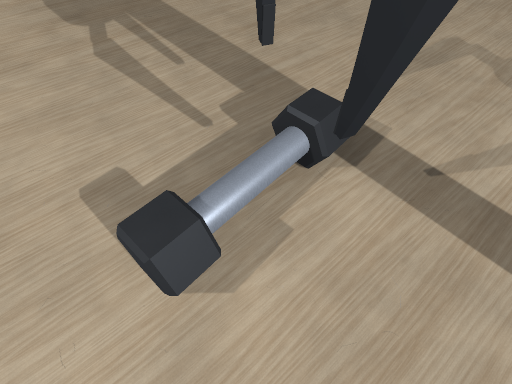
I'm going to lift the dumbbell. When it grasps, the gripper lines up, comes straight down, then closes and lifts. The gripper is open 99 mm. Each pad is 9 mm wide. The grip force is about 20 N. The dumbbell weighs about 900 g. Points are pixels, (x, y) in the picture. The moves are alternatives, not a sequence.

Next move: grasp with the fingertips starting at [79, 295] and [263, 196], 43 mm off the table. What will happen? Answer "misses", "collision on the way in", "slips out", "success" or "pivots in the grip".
slips out

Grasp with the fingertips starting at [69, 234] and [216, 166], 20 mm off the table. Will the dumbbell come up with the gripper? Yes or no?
No

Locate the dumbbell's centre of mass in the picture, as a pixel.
[250, 177]
